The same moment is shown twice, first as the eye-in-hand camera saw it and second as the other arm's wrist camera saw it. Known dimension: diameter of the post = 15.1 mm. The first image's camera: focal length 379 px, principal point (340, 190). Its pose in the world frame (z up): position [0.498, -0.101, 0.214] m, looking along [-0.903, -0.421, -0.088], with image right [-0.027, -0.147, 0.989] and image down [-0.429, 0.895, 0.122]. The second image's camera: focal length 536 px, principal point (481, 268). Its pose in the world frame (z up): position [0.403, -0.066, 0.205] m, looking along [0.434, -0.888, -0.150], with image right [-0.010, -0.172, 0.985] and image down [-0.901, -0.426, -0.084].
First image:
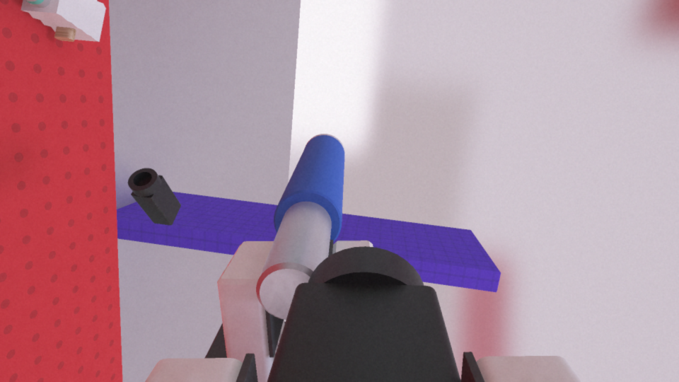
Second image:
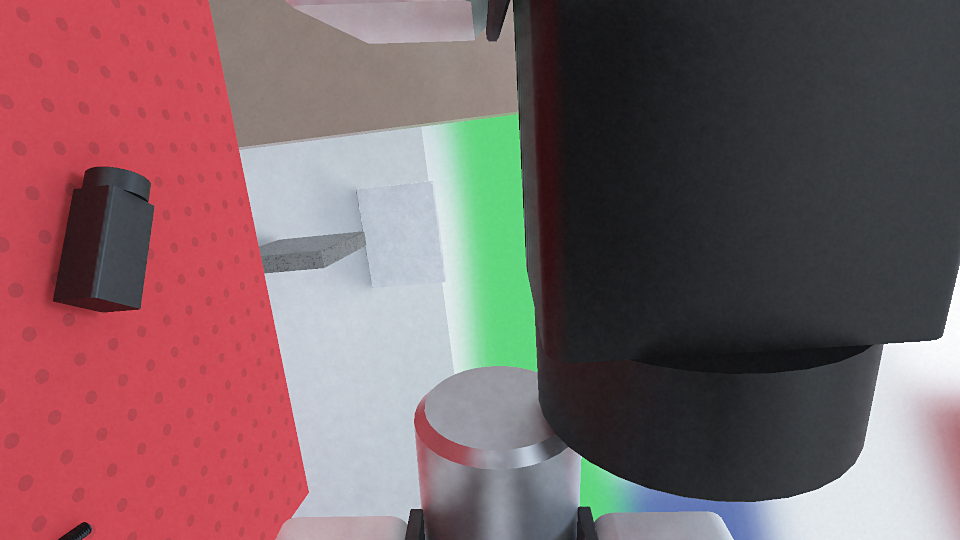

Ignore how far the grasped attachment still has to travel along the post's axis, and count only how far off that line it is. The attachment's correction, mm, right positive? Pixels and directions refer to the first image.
-16.5 mm
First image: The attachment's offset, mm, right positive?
16.5 mm
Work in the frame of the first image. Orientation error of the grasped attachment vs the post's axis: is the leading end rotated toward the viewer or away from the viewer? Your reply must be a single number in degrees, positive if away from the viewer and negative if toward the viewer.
-1
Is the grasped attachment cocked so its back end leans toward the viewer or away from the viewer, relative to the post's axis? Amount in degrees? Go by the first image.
1° away
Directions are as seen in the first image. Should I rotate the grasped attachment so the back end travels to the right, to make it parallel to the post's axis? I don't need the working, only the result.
Yes
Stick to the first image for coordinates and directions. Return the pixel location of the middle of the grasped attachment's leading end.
(365, 298)
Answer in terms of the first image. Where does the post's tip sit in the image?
(289, 294)
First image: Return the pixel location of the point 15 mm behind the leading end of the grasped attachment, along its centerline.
(364, 349)
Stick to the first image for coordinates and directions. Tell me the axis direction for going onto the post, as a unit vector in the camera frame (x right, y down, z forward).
[0.02, -0.34, 0.94]
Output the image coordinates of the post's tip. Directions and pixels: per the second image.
(497, 402)
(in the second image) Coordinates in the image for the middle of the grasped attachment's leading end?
(685, 395)
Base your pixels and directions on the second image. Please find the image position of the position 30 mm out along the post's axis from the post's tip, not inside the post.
(490, 41)
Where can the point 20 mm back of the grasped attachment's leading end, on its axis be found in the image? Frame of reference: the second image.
(699, 167)
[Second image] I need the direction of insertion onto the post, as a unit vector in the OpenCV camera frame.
[0.03, 0.94, 0.33]
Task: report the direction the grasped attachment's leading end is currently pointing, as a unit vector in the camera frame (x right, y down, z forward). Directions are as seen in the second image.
[0.08, 0.94, 0.34]
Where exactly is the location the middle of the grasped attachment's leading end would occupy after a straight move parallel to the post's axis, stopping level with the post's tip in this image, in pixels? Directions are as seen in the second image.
(684, 402)
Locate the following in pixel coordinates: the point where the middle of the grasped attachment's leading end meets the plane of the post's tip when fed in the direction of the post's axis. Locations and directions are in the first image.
(365, 296)
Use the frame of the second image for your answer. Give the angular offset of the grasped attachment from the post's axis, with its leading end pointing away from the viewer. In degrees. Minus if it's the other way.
+1
